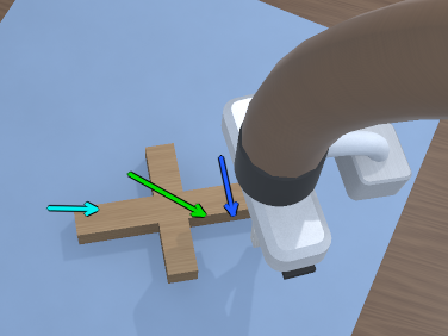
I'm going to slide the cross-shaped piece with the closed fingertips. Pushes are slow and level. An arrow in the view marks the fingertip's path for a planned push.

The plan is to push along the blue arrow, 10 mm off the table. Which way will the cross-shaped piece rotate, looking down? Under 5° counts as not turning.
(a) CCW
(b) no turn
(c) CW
c
